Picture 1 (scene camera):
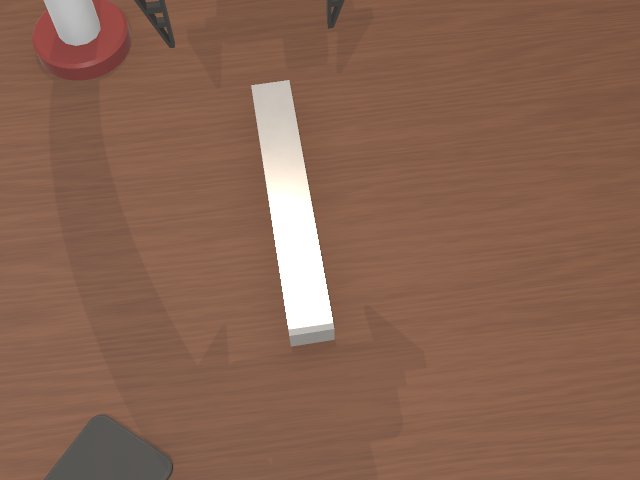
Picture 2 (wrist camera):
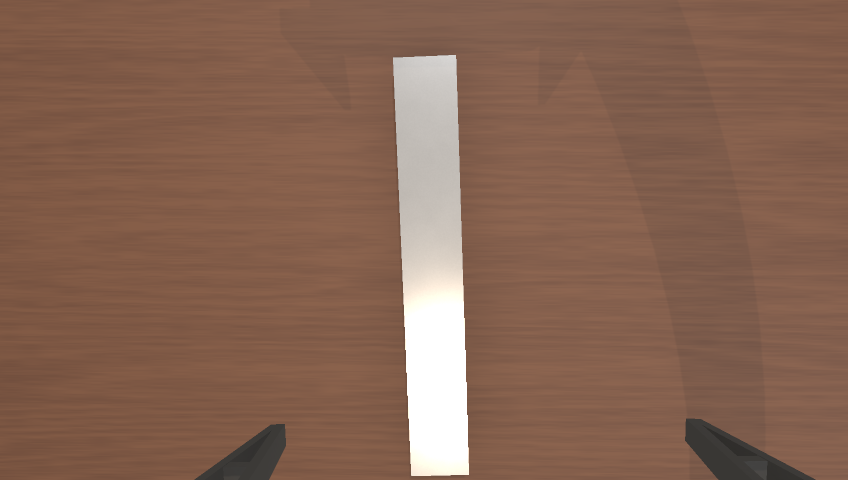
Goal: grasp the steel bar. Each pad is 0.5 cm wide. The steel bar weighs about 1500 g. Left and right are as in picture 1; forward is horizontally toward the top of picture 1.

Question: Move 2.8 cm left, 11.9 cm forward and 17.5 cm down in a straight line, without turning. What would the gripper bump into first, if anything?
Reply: Nothing
